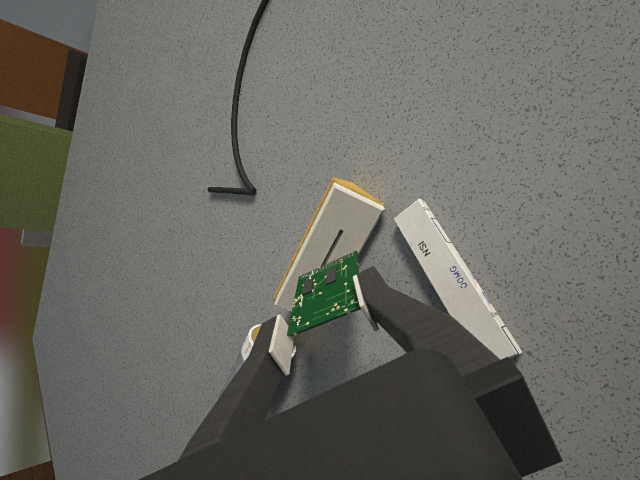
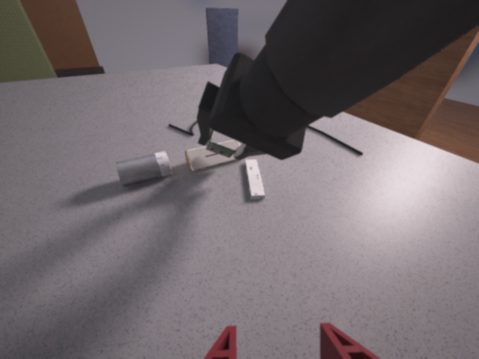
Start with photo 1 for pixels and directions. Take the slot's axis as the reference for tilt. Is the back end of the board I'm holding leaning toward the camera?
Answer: No.
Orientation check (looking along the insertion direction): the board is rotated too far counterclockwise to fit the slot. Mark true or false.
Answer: False
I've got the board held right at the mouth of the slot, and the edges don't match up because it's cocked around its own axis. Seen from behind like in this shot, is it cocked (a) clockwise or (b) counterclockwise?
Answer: a
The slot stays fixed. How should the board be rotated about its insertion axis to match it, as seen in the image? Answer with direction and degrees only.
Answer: counterclockwise 35 degrees
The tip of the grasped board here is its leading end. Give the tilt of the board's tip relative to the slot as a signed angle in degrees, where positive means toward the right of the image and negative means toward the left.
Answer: +2°
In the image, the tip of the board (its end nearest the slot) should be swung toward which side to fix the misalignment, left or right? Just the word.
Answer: left
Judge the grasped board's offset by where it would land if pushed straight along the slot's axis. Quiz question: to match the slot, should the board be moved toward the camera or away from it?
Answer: Toward it
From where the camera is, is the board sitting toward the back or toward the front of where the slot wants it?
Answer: back
